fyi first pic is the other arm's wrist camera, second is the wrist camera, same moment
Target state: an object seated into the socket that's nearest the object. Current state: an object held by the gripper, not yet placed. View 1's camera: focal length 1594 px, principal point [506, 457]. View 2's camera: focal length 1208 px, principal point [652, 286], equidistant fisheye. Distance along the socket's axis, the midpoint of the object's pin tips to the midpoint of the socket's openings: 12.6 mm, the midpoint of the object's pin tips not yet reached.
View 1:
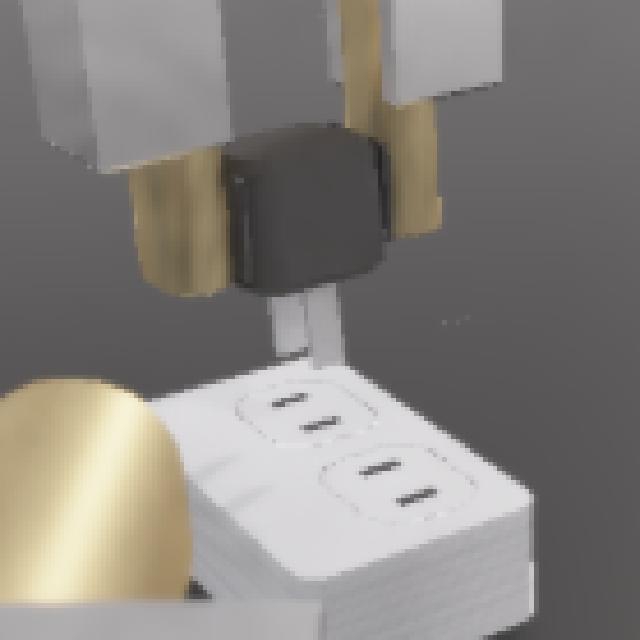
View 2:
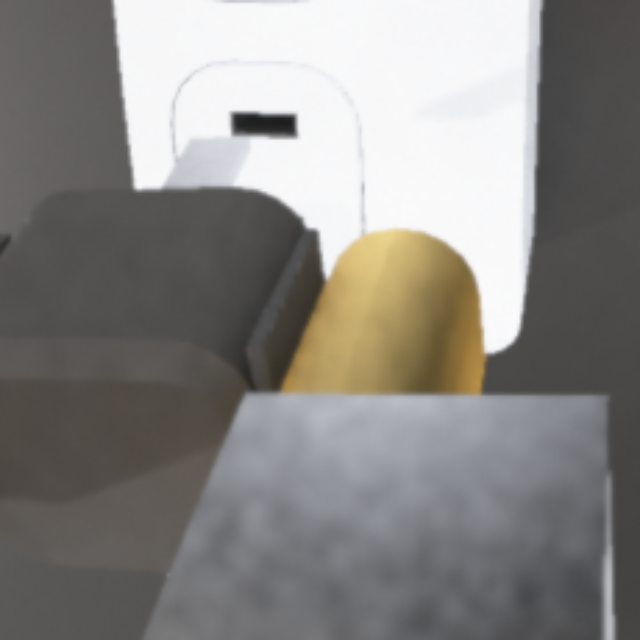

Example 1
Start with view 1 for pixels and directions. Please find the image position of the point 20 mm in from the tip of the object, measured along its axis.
[296, 254]

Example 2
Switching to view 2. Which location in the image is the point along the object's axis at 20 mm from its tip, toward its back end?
[175, 315]

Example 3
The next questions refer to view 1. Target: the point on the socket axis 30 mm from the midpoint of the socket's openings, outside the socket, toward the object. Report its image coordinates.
[292, 264]

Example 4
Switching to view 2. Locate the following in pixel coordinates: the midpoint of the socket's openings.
[267, 177]

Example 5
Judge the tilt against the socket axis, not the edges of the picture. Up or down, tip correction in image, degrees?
Down 6°

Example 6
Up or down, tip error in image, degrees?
Up 6°

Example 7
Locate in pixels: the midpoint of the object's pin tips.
[232, 195]

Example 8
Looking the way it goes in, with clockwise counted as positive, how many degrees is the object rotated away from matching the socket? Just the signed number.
-4

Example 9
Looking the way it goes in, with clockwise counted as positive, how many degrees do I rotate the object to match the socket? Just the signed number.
+4

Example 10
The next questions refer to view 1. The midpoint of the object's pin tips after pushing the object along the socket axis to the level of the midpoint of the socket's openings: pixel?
[315, 419]

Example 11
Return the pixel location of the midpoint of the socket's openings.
[305, 412]

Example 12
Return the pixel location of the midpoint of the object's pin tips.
[310, 358]

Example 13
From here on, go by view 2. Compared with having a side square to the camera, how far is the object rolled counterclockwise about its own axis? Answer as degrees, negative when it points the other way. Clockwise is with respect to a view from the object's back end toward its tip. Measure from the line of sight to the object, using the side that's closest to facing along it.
33

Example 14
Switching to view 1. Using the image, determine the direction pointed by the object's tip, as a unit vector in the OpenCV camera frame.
[0.08, 0.91, 0.40]

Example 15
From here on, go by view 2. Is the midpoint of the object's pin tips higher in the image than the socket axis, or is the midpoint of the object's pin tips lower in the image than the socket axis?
Higher

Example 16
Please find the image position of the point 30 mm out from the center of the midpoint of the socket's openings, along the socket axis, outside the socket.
[185, 319]

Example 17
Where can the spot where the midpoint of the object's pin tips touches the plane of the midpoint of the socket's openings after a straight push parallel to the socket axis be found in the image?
[264, 145]

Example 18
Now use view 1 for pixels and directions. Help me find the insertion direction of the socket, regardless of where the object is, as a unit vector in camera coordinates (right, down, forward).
[0.02, 0.88, 0.47]

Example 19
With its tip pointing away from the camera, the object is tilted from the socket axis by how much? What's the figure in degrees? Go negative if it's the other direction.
-5

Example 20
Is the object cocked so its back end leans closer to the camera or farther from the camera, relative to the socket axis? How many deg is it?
5° farther
